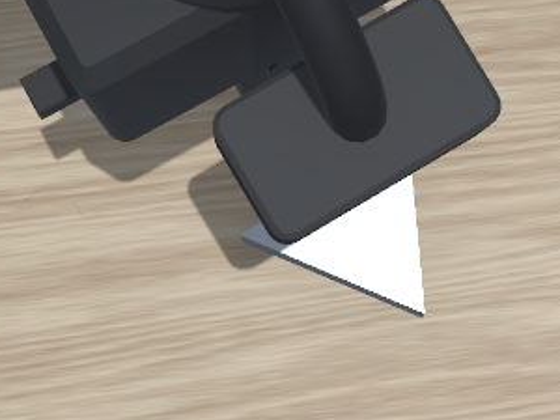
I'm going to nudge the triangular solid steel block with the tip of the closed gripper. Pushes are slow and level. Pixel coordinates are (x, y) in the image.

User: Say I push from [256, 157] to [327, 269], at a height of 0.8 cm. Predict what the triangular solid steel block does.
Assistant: It slides, and turns counterclockwise by about 30° (seen from above).
